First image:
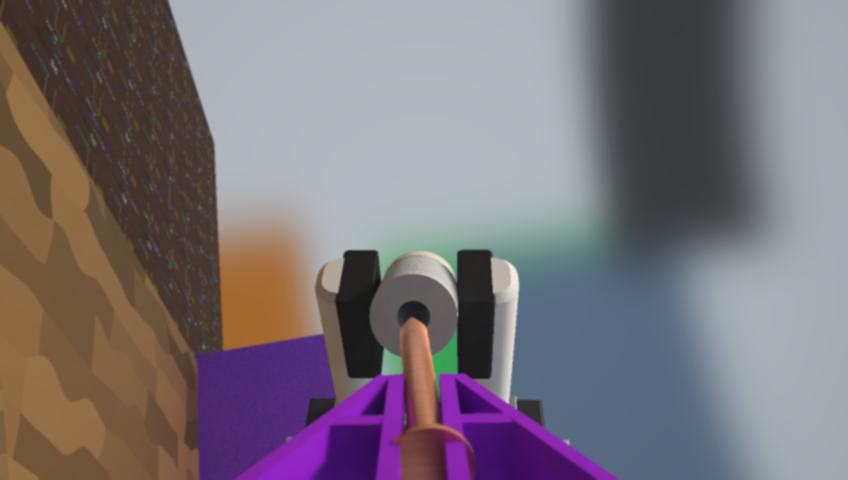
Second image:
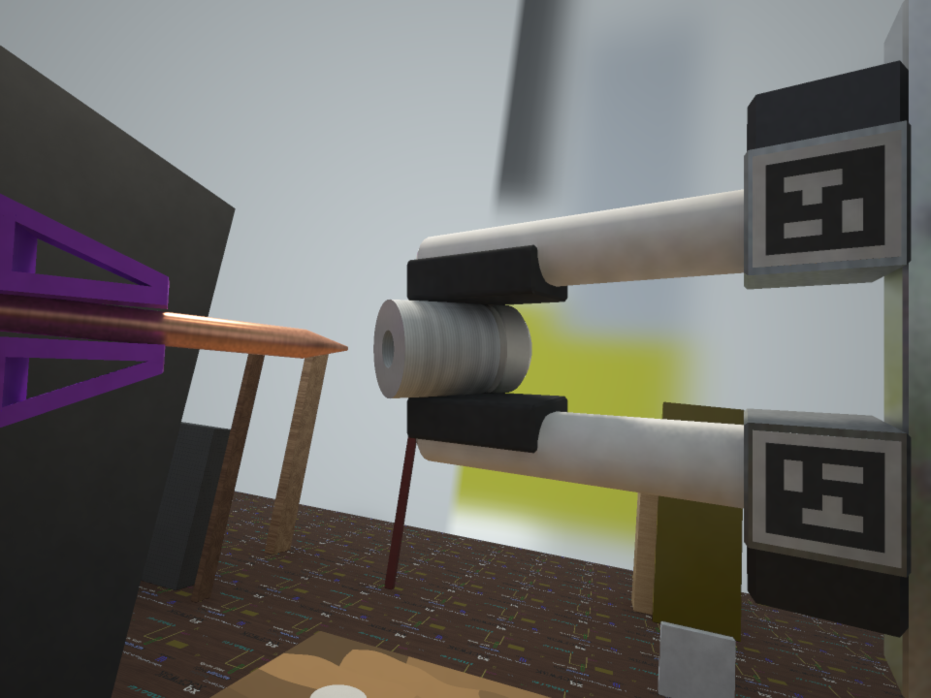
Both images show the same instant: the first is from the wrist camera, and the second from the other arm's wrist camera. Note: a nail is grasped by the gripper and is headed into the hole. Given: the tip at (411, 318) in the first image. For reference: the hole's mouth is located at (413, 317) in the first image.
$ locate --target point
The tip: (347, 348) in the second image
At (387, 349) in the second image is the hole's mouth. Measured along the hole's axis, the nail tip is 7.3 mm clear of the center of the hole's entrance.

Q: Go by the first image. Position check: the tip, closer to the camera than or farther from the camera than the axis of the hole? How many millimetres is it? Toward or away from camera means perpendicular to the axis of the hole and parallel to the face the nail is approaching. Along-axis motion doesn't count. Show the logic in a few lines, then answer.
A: The first image: tip at (411, 318), hole at (413, 317)
The second image: tip at (347, 348), hole at (387, 349)
Let g be the gap along the axis, d the offset away from the first image's camera, and s the offset to the right in the first image
s ≈ -0.3 mm
In the first image it looks 0.4 mm out along the axis: 0.29 g + 0.96 d = 0.4
In the second image it looks 7.5 mm out along the axis: 0.95 g - 0.3 d - 0.07 s = 7.5
Solving: g = 7.3 mm, d = -1.8 mm
So: closer, 1.8 mm
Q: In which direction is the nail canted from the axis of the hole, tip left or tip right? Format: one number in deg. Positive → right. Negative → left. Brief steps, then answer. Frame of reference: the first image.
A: Tip at (411, 318)
50 mm back along its center line: (428, 453)
If it were straight, that would be at (387, 427)
The difference has a component of 45.1 px right
At about 7.64 px/mm, that's 45.1 / 7.64 = 5.9 mm
Its back end leans asin(5.9 / 50) = 7° that way, so its tip points left
So: -7
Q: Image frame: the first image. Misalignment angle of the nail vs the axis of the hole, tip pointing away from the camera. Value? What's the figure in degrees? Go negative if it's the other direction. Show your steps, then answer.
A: Tip at (411, 318)
50 mm back along its center line: (428, 453)
If it were straight, that would be at (387, 427)
The difference has a component of 18.3 px farther from the camera
At about 7.12 px/mm, that's 18.3 / 7.12 = 2.6 mm
Its back end leans asin(2.6 / 50) = 3° that way, so its tip points closer to the camera
So: -3
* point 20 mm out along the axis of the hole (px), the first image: (407, 347)
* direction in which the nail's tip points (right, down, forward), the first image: [-0.06, -0.24, 0.97]
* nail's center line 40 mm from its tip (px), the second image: (72, 319)
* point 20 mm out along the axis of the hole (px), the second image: (275, 349)
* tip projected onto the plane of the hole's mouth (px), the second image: (385, 348)
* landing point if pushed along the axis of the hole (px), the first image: (413, 309)
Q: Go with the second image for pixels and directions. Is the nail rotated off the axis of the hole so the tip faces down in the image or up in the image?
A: down
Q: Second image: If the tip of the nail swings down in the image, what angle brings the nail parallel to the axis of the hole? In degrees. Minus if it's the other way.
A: -6
